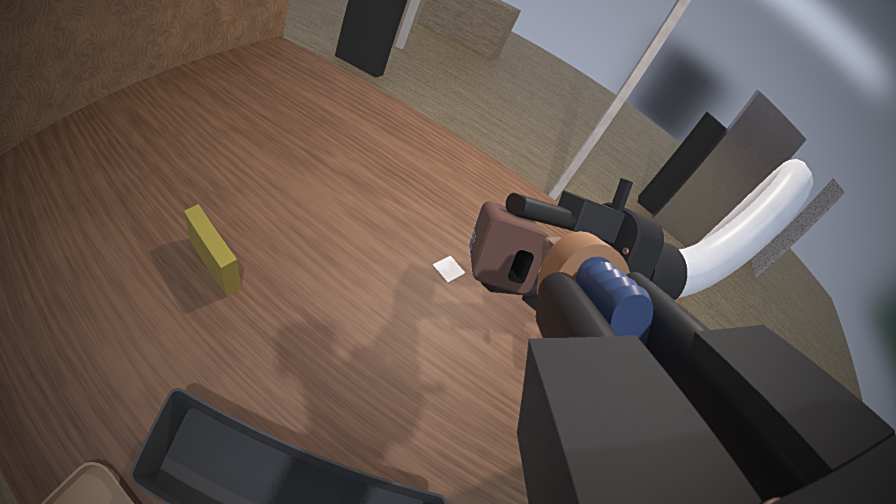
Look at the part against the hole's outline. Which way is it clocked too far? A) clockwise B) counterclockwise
B
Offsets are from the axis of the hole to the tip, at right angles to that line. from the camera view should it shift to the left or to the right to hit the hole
to the left
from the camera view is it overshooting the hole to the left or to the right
to the right
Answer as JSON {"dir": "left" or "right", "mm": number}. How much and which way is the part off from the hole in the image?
{"dir": "right", "mm": 8.6}
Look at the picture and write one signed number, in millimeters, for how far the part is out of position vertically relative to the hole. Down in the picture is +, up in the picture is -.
-14.9 mm
